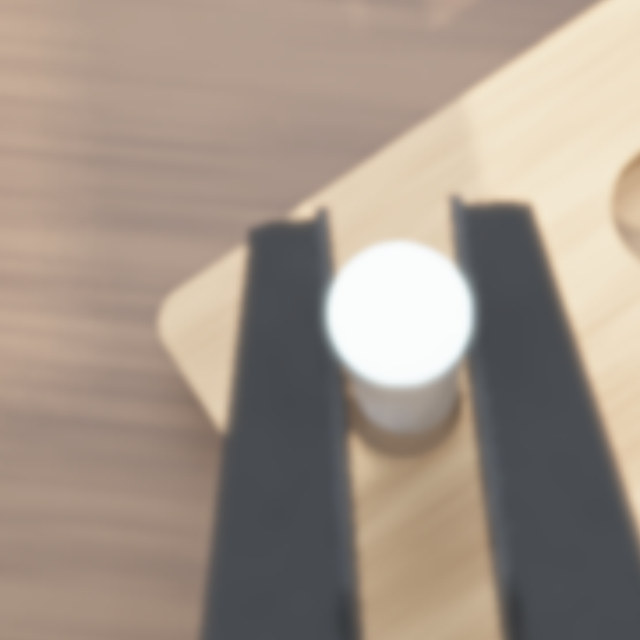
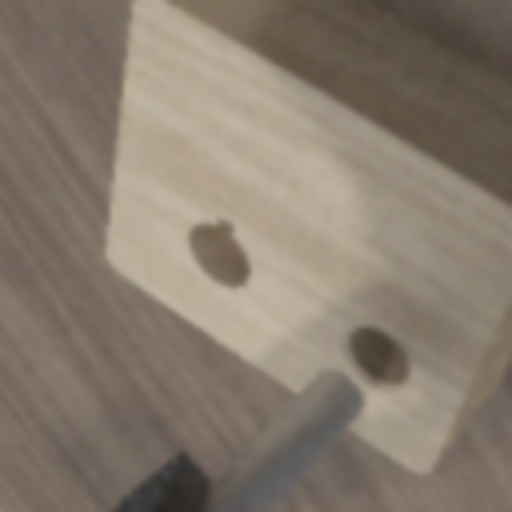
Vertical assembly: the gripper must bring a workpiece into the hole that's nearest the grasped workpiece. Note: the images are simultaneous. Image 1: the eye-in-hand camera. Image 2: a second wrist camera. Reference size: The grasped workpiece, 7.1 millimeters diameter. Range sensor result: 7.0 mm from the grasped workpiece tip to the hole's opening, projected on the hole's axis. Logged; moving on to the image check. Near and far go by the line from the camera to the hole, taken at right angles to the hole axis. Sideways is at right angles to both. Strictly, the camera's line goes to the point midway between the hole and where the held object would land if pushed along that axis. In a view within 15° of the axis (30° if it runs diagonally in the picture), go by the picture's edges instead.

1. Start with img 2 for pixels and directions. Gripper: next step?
It's lined up and straight, so guide it straight in.
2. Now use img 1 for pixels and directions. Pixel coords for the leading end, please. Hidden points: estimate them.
[406, 379]
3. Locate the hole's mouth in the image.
[402, 396]
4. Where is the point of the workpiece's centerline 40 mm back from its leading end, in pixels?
[399, 314]
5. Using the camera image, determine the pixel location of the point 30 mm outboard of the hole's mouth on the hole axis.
[397, 354]
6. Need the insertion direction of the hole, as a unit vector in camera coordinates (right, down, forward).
[0.10, 0.24, 0.97]
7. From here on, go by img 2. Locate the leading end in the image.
[340, 392]
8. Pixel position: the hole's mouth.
[375, 358]
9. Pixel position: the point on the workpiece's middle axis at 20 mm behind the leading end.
[240, 502]
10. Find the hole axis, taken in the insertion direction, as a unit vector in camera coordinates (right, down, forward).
[0.57, -0.58, 0.58]
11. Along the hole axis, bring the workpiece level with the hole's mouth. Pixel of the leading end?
[371, 357]
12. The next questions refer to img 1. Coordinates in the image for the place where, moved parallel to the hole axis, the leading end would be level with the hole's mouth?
[407, 388]
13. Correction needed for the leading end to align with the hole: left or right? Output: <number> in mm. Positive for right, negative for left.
-0.3
